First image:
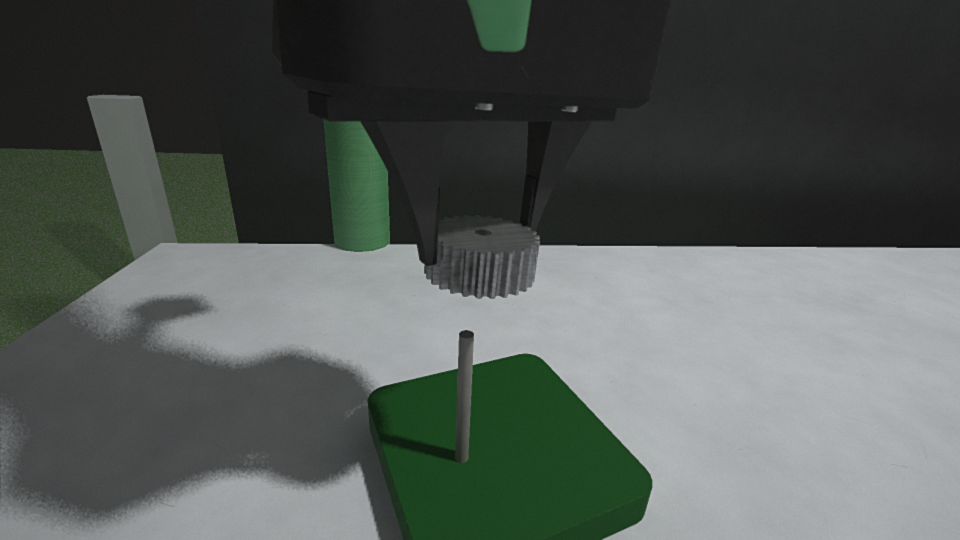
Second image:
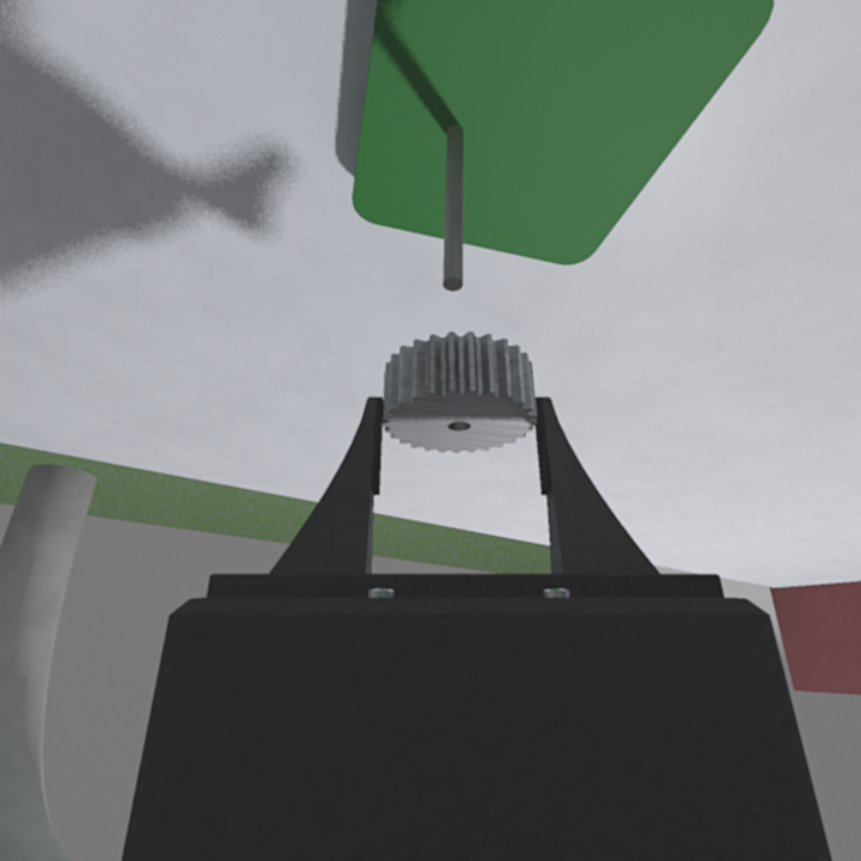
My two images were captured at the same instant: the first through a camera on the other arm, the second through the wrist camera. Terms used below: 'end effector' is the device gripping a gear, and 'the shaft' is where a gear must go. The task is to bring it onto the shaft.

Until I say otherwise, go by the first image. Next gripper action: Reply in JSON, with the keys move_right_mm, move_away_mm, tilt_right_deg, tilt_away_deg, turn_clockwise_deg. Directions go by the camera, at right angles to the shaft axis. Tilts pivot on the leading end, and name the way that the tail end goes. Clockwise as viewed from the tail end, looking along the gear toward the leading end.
{"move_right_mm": -3.8, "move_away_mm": 1.7, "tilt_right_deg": -2, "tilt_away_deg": 0, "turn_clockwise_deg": 0}
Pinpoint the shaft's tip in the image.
(466, 334)
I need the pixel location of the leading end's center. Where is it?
(479, 273)
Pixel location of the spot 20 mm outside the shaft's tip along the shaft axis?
(468, 288)
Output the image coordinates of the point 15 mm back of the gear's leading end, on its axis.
(482, 234)
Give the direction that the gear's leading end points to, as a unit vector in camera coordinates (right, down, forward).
[-0.08, 0.91, 0.41]
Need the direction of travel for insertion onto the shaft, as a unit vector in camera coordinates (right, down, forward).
[-0.05, 0.91, 0.41]
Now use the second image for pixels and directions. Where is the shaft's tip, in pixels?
(452, 284)
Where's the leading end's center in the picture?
(457, 373)
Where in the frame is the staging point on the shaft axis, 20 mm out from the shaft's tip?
(451, 343)
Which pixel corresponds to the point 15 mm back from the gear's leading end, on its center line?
(459, 424)
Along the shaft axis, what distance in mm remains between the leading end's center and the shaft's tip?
27.1 mm
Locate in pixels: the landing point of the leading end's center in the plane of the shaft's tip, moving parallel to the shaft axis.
(458, 293)
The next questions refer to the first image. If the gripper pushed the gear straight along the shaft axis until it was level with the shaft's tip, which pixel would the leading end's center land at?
(476, 337)
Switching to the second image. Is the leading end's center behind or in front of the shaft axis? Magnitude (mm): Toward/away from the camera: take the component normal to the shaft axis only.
Behind, 3.8 mm
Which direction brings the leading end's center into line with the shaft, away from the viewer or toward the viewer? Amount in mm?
Toward, 3.8 mm
